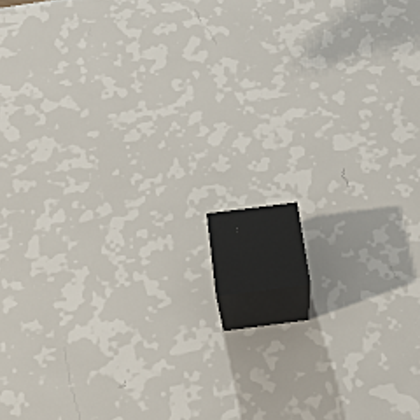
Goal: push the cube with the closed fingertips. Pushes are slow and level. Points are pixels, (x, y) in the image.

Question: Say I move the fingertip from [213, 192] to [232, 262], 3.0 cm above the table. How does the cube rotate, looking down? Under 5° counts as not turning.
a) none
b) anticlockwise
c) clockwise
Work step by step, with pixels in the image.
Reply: In the image, it goes mostly down.
The center of mass is at [259, 268]. Projected to the push's height, it's at [258, 258].
The push's line passes left of the center of mass.
Pushing down, left of the center of mass, turns it counterclockwise.
Answer: b
